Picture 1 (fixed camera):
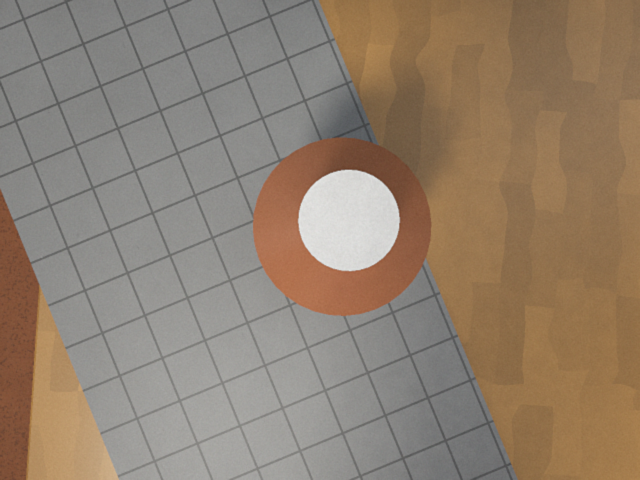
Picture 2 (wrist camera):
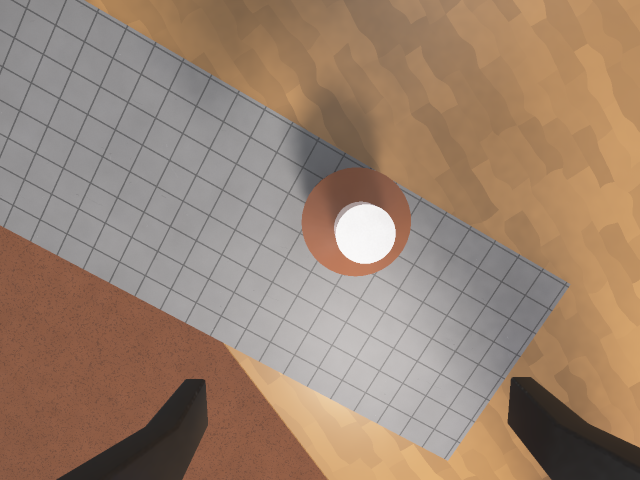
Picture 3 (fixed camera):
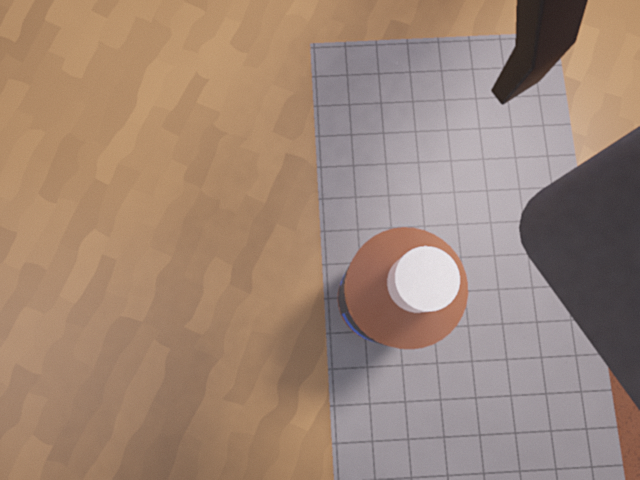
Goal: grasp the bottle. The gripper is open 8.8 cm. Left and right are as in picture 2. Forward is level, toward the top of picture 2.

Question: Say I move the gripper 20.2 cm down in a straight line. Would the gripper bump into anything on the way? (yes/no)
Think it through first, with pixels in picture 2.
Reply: Path of the gripper's tip: (357, 402) to (334, 258)
Height above the table: 23.1 cm to 2.9 cm
After 18.7 cm, the body of the gripper hits the bottle at (356, 266).
Answer: yes
